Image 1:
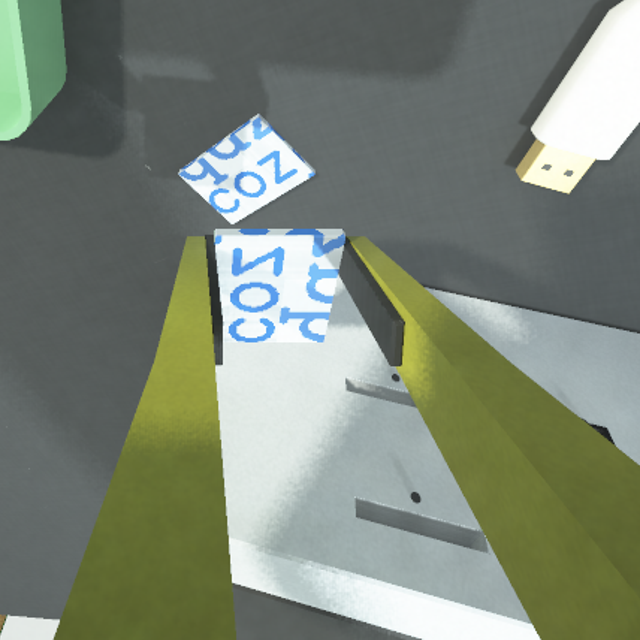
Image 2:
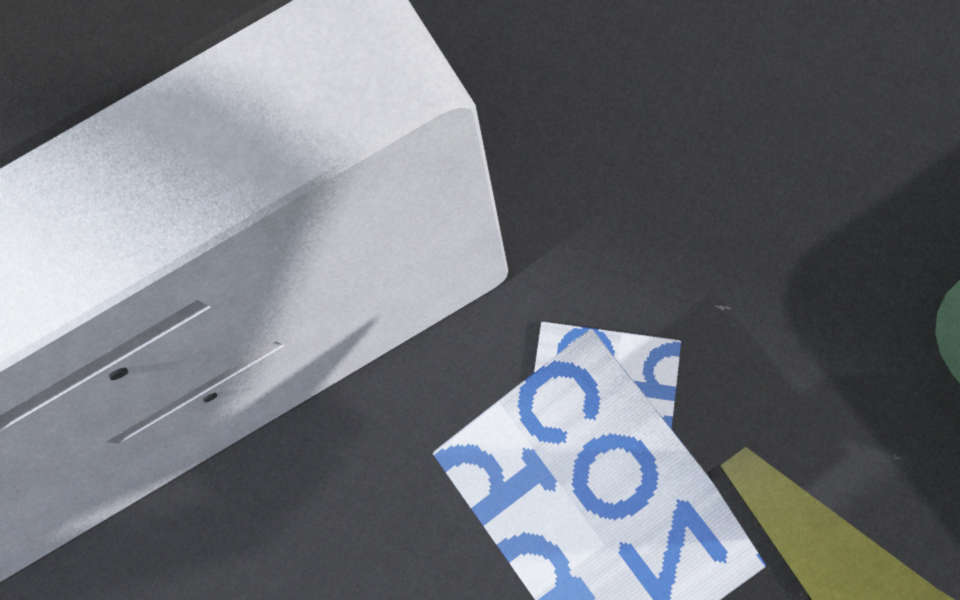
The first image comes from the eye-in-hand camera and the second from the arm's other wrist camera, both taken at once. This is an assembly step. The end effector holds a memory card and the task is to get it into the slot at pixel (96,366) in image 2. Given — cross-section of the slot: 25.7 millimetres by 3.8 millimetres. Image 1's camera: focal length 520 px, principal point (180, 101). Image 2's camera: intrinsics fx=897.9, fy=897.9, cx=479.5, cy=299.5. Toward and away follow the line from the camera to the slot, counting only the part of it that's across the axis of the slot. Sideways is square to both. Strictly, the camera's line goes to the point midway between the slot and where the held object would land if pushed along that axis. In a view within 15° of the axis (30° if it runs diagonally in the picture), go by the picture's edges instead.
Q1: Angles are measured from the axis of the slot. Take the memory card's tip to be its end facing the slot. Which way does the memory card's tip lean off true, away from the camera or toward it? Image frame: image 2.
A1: Away
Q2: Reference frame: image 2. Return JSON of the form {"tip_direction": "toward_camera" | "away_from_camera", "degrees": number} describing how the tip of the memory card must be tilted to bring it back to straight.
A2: {"tip_direction": "toward_camera", "degrees": 3}
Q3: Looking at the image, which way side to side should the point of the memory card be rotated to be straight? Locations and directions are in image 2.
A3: Right
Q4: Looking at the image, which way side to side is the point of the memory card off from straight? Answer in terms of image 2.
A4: Left
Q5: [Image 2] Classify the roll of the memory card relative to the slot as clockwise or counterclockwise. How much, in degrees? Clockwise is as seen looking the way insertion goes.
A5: counterclockwise, 11°
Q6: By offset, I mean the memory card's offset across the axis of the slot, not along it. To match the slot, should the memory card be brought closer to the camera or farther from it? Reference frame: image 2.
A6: Closer
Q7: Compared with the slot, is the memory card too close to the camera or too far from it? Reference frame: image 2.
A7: Too far
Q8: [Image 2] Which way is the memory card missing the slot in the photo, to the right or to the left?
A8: It's missing it to the right.
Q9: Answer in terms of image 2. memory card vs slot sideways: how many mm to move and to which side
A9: 38.3 mm, left
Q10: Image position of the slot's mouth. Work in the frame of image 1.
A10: (419, 524)
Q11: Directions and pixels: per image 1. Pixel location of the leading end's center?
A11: (267, 338)
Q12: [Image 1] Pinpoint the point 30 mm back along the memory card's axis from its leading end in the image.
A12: (278, 239)
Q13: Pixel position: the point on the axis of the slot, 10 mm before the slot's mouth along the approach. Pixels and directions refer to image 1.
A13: (436, 500)
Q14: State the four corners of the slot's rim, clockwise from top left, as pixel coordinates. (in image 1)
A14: (354, 496), (483, 531), (489, 553), (356, 517)
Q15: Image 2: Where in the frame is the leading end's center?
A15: (512, 391)
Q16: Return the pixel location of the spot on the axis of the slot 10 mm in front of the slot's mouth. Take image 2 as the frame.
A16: (137, 450)
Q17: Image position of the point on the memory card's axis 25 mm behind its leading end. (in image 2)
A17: (644, 569)
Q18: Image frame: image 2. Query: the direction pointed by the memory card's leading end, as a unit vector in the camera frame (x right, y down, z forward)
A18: [-0.59, -0.77, 0.24]
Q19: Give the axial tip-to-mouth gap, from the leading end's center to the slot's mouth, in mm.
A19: 22.5 mm
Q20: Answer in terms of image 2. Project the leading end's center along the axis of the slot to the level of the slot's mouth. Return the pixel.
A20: (418, 235)
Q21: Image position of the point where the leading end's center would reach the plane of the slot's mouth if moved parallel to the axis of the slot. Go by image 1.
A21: (250, 397)
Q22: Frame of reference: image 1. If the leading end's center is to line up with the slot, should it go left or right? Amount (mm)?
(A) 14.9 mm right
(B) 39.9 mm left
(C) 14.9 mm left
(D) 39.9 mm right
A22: D
